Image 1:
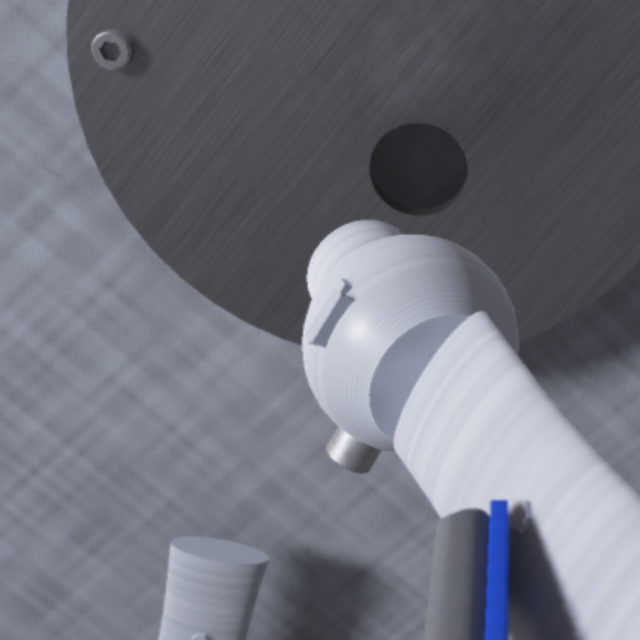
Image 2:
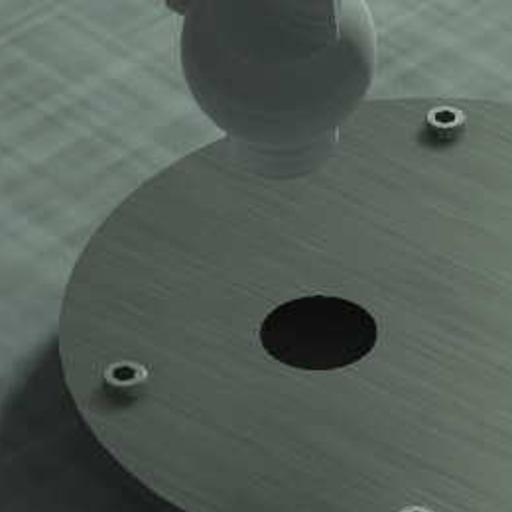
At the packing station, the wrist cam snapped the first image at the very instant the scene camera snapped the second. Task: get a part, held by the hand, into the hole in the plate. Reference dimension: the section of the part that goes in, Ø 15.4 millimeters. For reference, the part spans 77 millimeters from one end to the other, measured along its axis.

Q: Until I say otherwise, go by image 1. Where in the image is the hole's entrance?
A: (418, 170)
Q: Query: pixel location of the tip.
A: (360, 269)
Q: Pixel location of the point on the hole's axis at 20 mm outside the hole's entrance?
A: (406, 213)
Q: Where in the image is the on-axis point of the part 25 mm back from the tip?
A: (419, 352)
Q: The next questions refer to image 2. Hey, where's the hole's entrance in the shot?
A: (318, 332)
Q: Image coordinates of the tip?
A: (282, 133)
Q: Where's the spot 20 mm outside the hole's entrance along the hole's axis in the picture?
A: (315, 219)
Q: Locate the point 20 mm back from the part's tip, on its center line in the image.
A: (279, 57)
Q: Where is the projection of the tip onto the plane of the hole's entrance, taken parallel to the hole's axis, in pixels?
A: (288, 309)
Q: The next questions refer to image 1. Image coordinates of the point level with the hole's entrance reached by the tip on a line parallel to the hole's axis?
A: (388, 192)
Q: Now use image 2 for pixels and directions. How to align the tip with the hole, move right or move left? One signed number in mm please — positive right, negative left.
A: 4
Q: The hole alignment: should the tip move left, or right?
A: right
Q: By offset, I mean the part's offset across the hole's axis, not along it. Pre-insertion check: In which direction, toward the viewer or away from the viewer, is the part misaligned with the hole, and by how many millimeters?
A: Away from the viewer, 5 mm
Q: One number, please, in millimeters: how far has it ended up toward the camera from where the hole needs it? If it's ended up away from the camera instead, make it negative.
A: -5 mm
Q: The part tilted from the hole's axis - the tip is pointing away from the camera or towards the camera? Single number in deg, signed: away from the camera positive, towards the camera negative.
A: 24
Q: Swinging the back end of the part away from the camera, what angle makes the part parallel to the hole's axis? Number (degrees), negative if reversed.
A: 24
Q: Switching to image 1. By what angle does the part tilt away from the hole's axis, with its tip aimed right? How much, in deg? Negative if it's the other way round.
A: -23
